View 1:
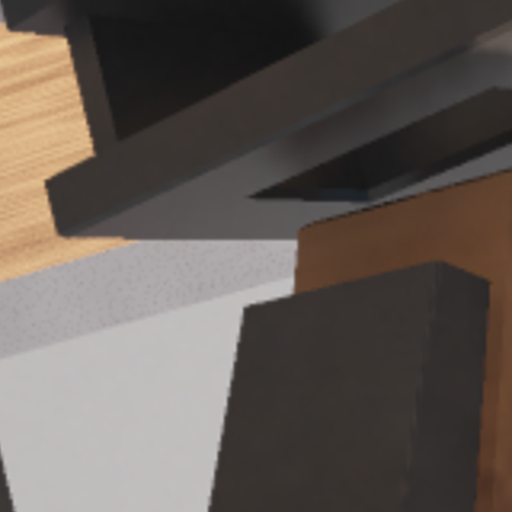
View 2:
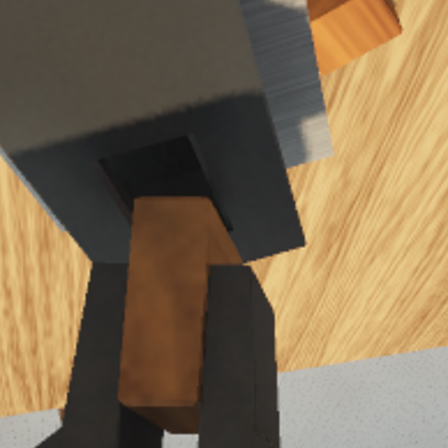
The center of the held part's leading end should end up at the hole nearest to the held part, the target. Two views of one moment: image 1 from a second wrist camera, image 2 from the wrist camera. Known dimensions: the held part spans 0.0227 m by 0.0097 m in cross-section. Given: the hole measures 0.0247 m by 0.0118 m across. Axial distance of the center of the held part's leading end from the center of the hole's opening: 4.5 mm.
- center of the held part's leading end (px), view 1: [447, 213]
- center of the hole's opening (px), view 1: [426, 150]
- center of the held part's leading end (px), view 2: [193, 227]
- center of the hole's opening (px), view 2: [168, 200]
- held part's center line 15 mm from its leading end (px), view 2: [186, 332]
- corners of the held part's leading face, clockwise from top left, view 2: [142, 196], [206, 196], [237, 254], [182, 253]
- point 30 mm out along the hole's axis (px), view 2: [218, 397]
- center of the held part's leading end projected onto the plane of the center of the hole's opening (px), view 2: [186, 200]
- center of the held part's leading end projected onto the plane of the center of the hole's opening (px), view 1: [434, 157]
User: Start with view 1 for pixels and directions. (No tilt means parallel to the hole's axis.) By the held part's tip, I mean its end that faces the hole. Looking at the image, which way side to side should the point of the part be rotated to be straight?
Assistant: Left
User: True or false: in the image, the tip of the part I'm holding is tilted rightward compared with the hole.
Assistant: True
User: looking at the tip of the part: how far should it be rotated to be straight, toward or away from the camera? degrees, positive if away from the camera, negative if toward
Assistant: -10°
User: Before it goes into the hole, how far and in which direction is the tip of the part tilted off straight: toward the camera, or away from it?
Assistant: 10° away from the camera
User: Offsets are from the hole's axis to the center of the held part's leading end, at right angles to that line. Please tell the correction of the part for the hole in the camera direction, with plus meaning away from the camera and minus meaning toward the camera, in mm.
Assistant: -2.5 mm
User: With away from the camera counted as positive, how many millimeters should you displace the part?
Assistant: -2.5 mm
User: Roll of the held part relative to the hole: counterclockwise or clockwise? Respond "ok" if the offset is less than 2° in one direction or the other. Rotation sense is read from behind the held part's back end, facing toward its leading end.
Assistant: ok
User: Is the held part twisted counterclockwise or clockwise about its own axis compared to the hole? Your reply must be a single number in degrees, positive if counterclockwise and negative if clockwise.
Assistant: 0
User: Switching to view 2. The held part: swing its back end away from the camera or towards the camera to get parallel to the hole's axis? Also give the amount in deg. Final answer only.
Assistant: 8° towards
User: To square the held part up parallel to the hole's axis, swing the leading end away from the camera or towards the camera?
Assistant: away
